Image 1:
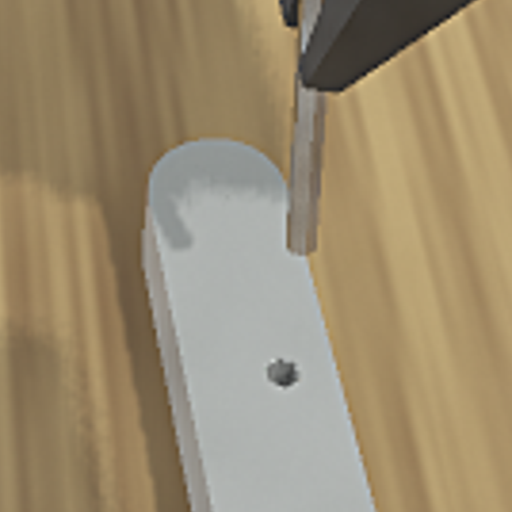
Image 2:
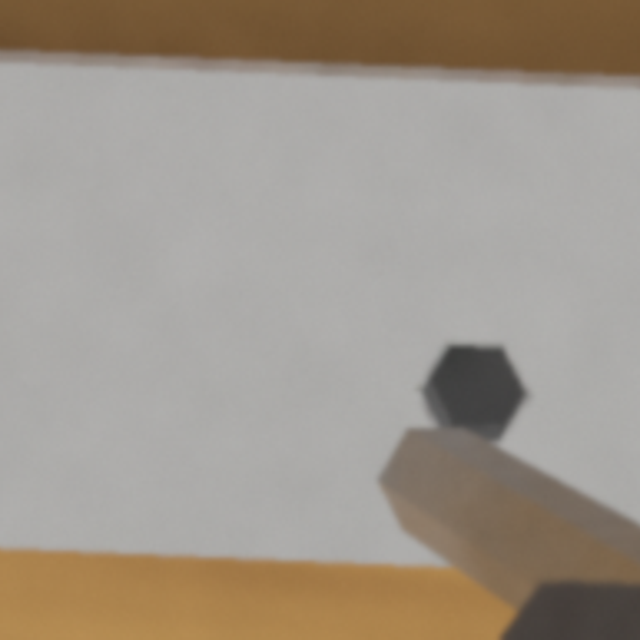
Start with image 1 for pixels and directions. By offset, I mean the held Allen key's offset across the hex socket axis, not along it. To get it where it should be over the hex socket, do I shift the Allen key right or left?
right
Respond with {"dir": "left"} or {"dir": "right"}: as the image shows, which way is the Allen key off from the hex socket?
{"dir": "left"}
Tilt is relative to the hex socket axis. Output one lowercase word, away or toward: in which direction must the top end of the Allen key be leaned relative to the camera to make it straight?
toward
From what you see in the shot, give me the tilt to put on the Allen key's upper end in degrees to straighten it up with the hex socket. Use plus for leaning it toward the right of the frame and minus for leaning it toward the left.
8.3°
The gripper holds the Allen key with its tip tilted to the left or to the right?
The tip is tilted to the right.
